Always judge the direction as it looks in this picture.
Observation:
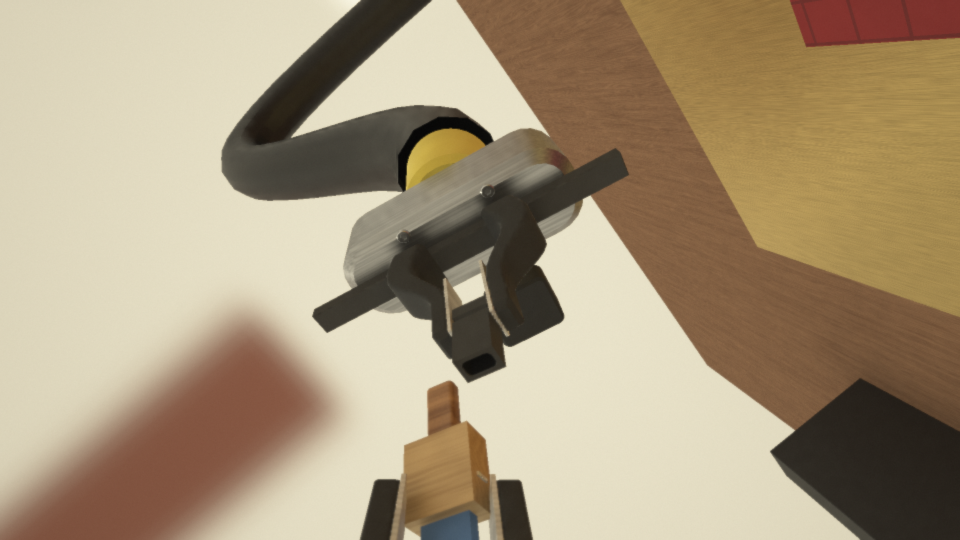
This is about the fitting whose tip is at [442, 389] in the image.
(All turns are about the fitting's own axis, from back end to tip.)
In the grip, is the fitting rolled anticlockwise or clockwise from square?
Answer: anticlockwise
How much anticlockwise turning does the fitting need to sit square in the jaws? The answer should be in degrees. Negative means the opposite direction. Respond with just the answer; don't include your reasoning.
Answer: -30.6
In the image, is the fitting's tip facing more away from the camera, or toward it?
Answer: away
